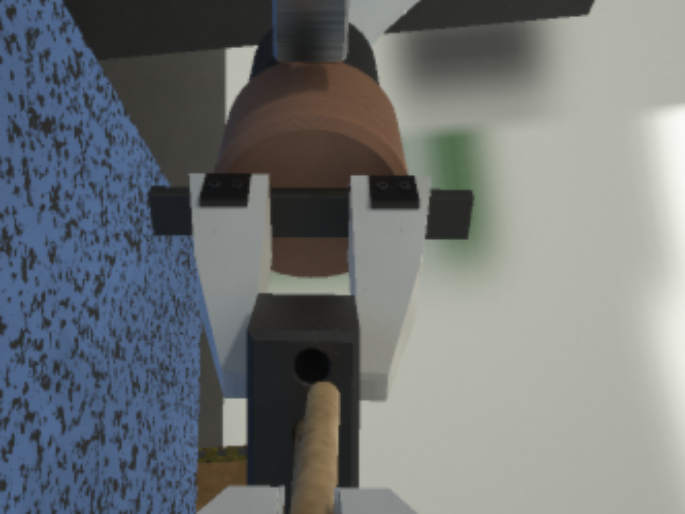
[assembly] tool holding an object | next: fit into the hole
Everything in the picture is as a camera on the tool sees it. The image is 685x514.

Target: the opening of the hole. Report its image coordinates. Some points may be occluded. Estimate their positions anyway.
(311,367)
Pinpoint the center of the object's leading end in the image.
(323,397)
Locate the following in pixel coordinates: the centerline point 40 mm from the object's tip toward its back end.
(314,494)
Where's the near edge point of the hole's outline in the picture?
(311,349)
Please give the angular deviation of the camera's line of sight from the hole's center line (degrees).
23°
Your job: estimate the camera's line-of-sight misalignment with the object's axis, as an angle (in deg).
23°
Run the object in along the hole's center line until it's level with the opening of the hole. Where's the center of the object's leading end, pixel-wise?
(323,383)
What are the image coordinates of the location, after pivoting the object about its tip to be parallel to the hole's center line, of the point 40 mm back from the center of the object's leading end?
(324,501)
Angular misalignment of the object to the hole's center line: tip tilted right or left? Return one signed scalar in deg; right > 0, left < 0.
3
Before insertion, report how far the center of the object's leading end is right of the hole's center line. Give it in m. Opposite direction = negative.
0.003
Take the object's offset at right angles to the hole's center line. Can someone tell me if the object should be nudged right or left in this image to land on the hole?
It should be nudged left.
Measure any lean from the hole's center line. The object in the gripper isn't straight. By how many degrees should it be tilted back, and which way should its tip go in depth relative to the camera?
2°, tip toward the camera
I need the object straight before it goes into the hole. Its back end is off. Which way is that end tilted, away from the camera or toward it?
Toward the camera.
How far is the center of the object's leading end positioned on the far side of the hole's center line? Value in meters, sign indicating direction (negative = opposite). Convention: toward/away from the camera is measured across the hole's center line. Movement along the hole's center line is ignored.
0.004
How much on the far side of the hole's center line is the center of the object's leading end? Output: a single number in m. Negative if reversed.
0.004
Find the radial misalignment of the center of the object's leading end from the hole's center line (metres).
0.005 m
